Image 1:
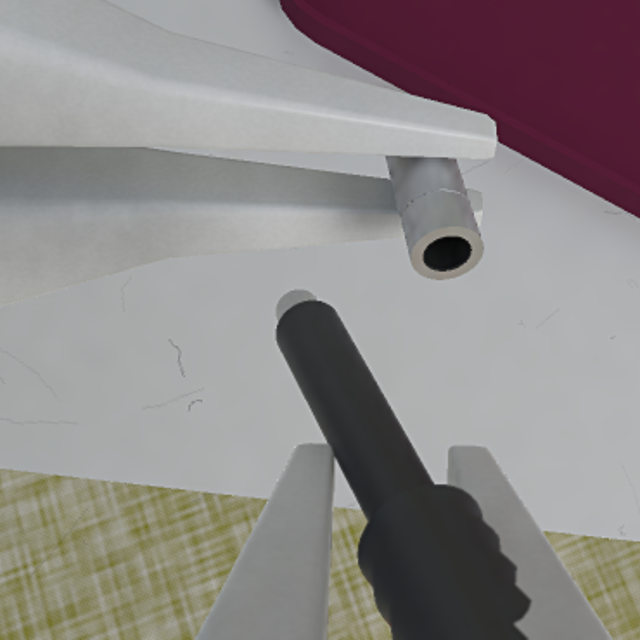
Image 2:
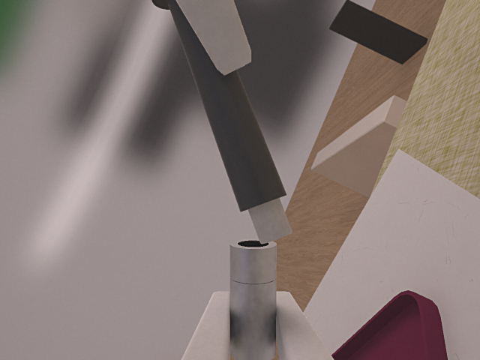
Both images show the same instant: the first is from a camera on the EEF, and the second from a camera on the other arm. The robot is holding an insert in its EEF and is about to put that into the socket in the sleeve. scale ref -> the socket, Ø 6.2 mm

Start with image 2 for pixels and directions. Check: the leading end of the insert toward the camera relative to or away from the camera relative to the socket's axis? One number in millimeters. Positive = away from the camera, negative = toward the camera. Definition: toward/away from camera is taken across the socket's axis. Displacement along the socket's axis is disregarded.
-20.2

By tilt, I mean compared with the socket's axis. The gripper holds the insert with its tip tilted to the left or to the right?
The tip is tilted to the right.

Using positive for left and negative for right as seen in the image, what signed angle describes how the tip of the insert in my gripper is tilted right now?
-21°

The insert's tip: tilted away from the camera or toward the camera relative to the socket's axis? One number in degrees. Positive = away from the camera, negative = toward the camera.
-8

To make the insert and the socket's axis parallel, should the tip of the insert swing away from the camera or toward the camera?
Away
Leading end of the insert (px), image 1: (296, 308)
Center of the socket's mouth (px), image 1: (447, 253)
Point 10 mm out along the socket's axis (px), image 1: (463, 309)
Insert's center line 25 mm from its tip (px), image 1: (353, 414)
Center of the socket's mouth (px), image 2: (253, 243)
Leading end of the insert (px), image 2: (276, 238)
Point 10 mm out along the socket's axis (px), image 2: (253, 196)
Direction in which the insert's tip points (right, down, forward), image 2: [0.35, 0.93, -0.08]
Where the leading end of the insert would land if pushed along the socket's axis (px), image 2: (276, 270)
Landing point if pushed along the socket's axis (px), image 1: (292, 277)
